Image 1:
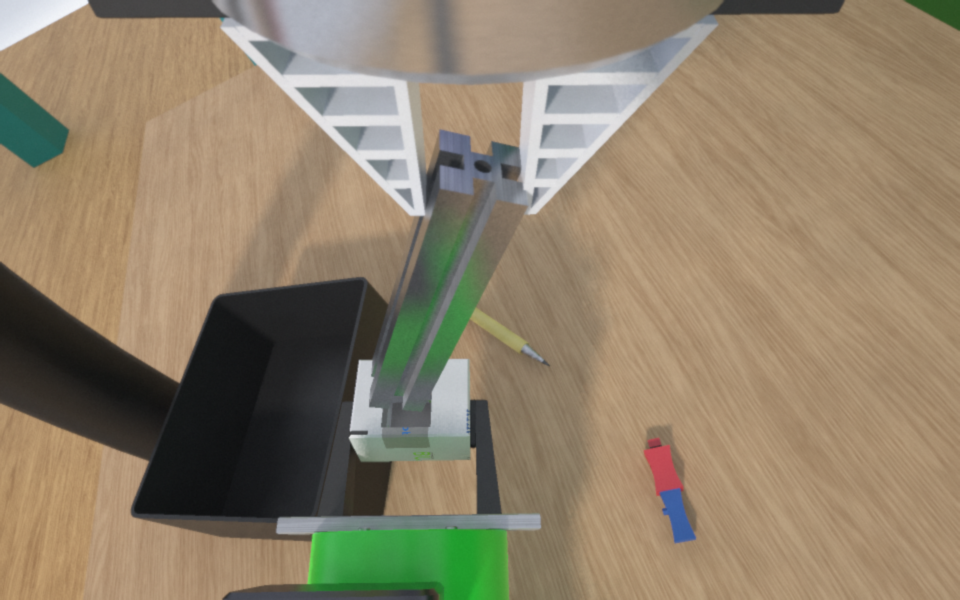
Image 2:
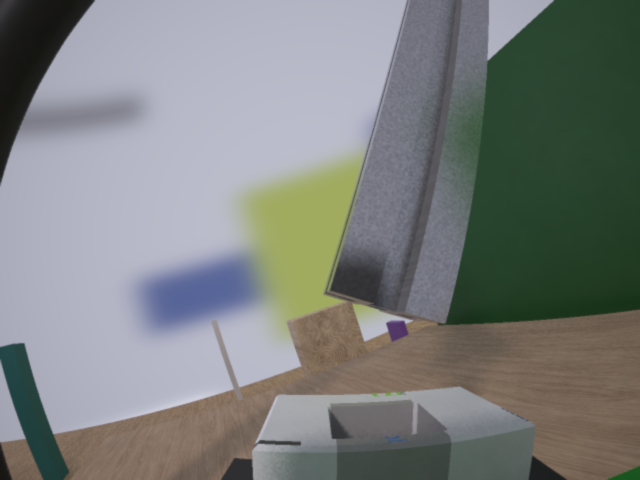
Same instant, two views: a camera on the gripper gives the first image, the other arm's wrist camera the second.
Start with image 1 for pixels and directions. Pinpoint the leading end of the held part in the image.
(396, 385)
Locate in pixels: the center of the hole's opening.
(407, 404)
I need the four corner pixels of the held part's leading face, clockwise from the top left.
(372, 359), (422, 365), (421, 411), (368, 407)
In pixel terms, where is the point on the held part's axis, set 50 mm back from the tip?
(424, 314)
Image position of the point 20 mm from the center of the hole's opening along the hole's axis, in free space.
(401, 382)
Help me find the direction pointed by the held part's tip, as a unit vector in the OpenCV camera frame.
[-0.30, 0.57, 0.77]
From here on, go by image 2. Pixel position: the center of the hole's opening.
(381, 418)
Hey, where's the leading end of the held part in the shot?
(376, 307)
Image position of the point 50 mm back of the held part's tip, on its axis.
(428, 90)
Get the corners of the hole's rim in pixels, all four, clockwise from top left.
(327, 406), (417, 402), (448, 430), (331, 439)
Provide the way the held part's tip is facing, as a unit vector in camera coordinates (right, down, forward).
[-0.29, 0.94, -0.19]
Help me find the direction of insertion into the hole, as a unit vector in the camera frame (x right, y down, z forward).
[0.00, 0.98, -0.20]
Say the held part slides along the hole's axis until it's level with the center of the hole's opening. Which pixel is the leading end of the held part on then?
(376, 422)
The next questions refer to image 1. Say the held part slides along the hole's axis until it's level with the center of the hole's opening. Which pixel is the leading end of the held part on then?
(403, 409)
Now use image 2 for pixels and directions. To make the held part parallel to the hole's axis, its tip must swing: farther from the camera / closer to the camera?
Farther
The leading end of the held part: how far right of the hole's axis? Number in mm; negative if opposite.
-1.1
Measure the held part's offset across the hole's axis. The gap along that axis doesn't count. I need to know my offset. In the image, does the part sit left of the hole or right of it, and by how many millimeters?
Left of it, 1.1 mm
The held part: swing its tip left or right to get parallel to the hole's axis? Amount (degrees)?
Right, 17°
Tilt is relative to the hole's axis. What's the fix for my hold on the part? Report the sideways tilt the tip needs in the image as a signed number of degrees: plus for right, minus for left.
17°
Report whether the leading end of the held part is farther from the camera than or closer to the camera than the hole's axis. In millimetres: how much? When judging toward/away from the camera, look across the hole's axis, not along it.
Closer, 2.6 mm
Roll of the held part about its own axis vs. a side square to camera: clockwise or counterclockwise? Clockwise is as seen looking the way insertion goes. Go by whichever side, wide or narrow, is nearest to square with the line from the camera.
Counterclockwise
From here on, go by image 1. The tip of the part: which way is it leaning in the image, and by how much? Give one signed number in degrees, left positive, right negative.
16°
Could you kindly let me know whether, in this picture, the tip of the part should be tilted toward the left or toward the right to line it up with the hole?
The tip should be tilted toward the right.
